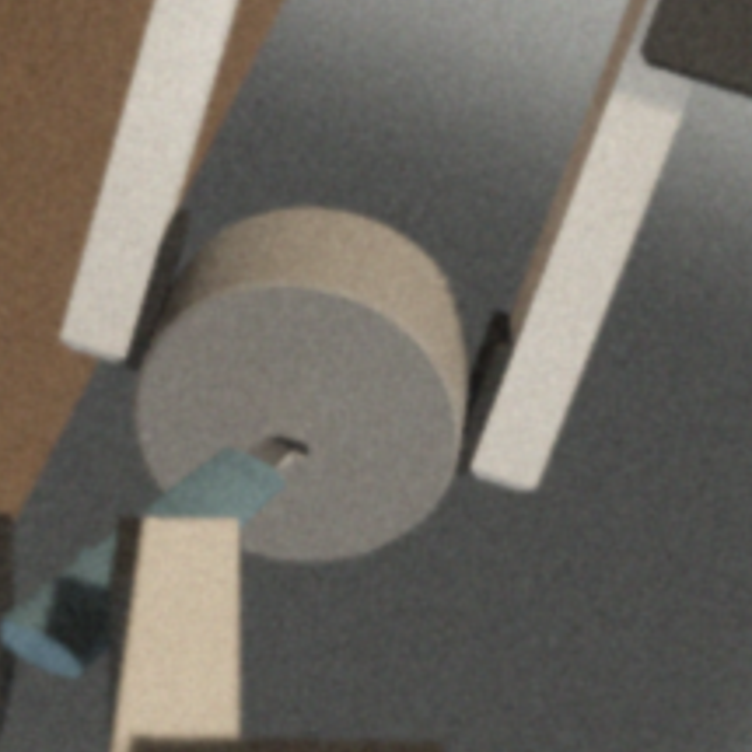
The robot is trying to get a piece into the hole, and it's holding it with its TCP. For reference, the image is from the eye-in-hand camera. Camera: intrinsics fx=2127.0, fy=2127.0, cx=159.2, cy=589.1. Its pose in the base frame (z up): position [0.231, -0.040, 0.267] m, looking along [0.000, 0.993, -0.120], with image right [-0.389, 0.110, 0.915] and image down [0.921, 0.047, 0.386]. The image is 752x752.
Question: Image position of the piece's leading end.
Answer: [277, 447]
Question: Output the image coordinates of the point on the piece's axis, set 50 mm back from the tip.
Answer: [125, 575]
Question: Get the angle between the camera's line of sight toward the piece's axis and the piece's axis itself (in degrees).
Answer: 18.5 deg
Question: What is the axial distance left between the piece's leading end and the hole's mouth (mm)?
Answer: 1 mm
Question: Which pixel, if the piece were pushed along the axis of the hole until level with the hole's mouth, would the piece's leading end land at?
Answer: [278, 445]
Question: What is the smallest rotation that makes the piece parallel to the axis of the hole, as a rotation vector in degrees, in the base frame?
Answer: [-11, -5, 17]
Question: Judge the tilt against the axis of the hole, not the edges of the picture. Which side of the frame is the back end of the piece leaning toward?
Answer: Left
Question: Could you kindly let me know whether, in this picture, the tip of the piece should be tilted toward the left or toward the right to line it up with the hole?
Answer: The tip should be tilted toward the left.
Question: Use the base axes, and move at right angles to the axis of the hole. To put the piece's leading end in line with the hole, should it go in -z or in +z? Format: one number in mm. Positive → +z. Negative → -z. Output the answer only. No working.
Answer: 1
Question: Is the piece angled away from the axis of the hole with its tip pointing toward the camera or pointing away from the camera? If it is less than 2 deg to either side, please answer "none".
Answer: away
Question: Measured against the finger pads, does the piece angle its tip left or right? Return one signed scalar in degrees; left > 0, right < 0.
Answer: -15.1
